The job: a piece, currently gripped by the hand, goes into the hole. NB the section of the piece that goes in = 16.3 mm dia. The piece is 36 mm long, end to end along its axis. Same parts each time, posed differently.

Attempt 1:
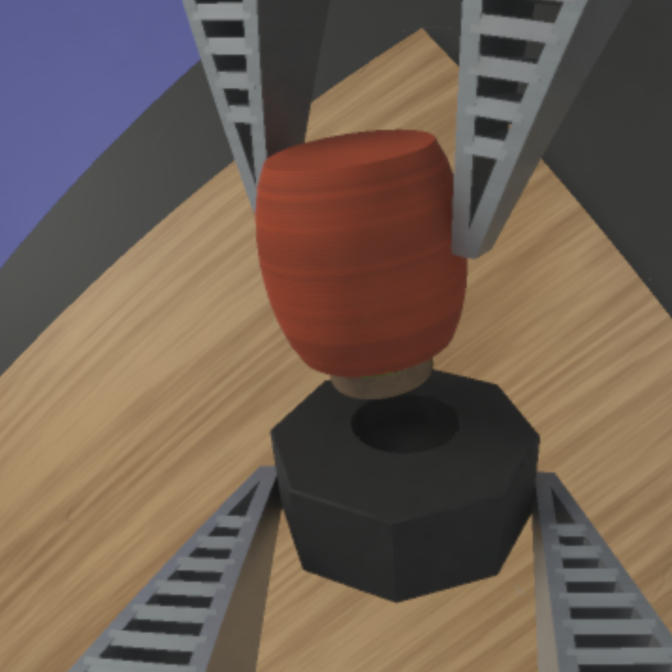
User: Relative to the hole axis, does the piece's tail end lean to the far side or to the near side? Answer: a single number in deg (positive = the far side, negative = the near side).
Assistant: 1
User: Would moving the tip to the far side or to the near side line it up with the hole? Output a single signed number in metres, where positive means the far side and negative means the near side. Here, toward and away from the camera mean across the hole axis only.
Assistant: -0.0032
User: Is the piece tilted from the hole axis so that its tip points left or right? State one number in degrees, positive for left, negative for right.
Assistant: -6
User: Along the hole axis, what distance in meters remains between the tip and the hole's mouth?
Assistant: 0.0070 m

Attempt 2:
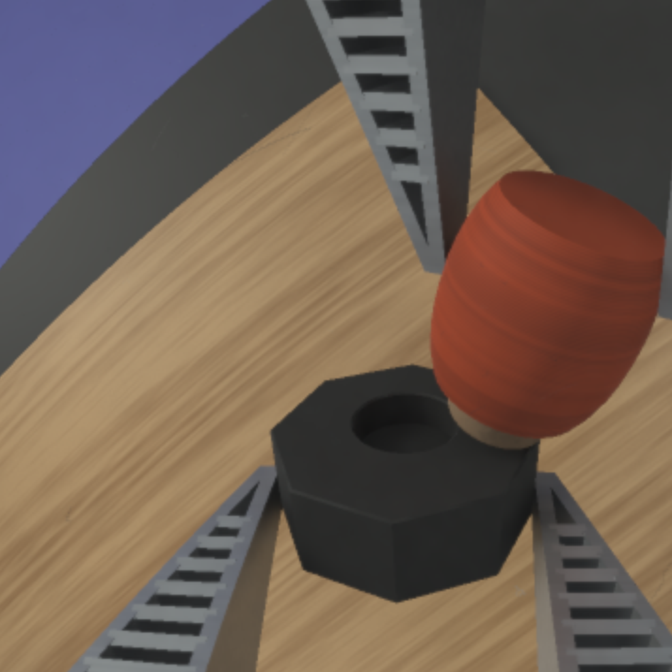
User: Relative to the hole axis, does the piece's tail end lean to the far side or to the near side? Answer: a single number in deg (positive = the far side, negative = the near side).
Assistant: -6
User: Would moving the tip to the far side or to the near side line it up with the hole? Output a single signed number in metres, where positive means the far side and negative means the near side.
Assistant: 0.0014
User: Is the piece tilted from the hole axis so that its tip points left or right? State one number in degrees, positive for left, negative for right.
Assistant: 16
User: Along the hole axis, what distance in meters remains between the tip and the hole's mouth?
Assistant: 0.0024 m

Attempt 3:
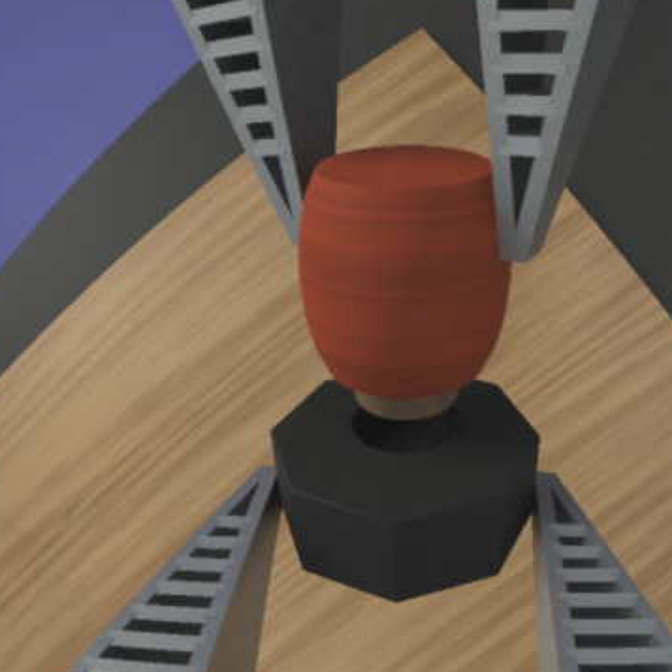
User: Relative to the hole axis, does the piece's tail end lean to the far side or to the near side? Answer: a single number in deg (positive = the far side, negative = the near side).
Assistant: 0
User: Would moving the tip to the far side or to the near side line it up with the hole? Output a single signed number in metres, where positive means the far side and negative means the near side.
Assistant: -0.0001
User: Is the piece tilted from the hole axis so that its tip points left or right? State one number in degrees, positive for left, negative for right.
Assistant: 0
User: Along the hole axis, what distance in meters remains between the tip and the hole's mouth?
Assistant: 0.0052 m

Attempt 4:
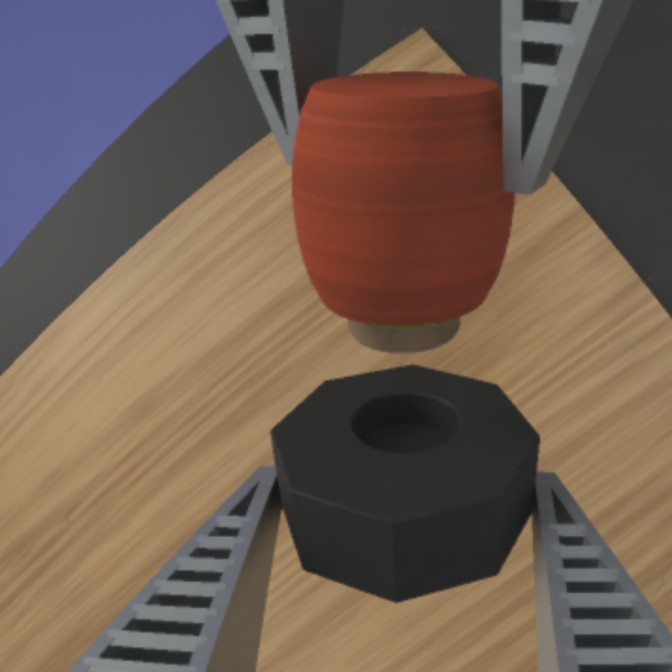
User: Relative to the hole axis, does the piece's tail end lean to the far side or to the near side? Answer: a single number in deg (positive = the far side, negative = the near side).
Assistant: 0
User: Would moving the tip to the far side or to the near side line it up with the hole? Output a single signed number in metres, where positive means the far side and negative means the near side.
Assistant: 0.0000
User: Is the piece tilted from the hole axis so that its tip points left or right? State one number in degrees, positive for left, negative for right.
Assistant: 0
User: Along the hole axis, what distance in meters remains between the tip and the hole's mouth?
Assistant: 0.0164 m

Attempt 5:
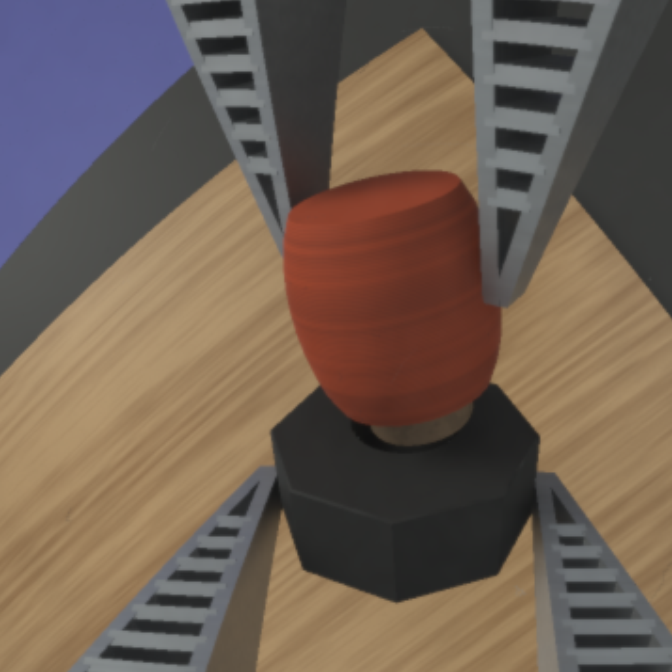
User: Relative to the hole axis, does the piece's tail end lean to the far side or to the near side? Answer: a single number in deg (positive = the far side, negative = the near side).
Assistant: 2
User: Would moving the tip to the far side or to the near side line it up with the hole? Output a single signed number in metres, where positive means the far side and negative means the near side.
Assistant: 0.0015
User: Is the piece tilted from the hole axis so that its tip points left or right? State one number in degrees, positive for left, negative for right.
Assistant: -11
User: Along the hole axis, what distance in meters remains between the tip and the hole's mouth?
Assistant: 0.0016 m

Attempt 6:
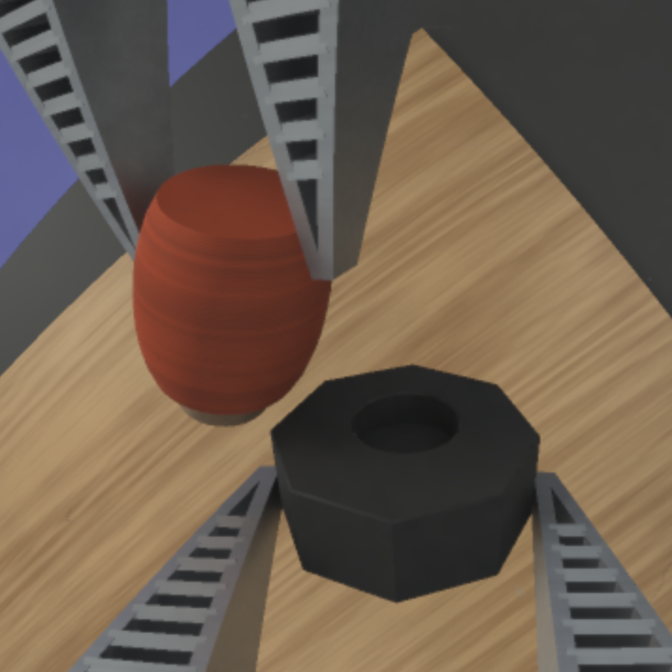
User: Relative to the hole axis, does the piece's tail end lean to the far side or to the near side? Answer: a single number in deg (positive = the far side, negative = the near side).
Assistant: -10
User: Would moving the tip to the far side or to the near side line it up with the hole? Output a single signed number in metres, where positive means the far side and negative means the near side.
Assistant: -0.0108
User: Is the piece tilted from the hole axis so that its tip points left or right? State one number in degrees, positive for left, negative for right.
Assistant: 12
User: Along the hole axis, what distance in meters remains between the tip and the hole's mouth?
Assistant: 0.0021 m

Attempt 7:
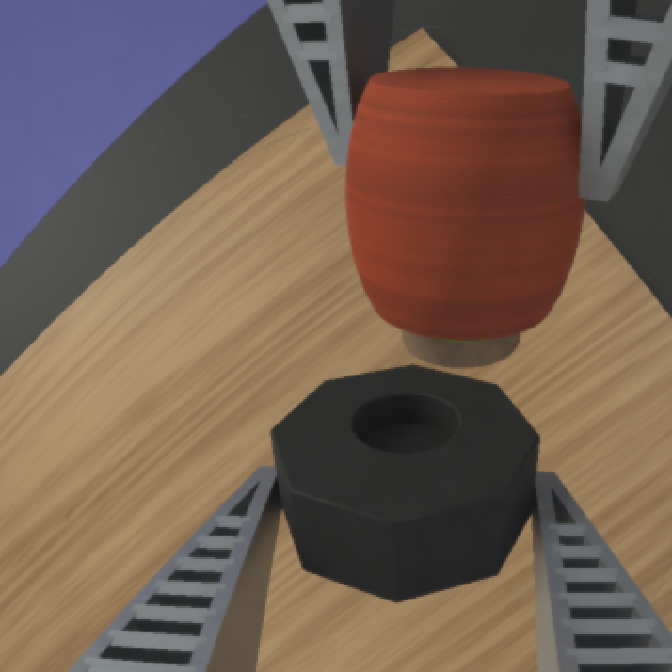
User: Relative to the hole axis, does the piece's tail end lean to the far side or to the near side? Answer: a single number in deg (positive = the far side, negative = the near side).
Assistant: 0
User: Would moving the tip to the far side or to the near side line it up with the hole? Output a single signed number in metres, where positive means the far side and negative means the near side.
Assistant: 0.0070
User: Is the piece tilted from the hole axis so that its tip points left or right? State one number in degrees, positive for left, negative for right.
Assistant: 0
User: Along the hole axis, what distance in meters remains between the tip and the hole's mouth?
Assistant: 0.0180 m

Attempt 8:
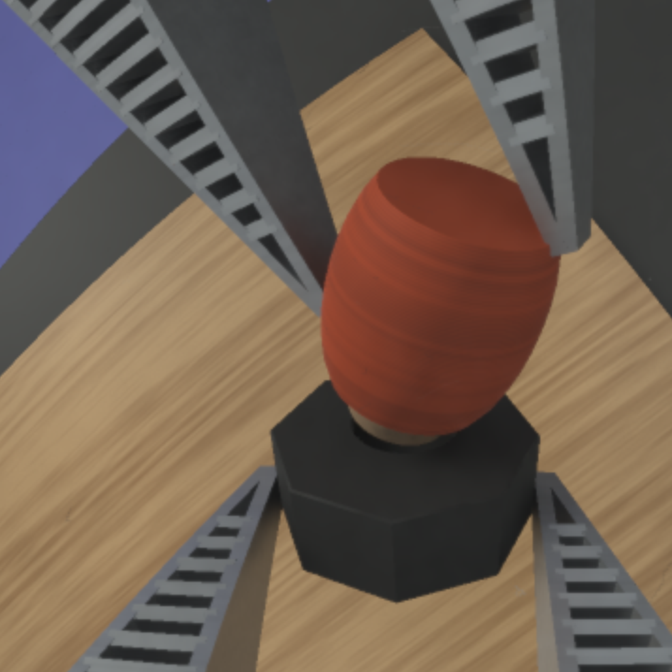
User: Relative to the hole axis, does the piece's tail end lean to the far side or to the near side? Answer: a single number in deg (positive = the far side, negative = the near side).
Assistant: -9
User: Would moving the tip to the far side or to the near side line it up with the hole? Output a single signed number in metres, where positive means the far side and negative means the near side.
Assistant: 0.0035
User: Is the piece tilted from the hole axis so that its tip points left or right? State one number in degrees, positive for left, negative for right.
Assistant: 15
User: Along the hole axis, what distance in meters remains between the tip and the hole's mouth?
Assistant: 0.0045 m
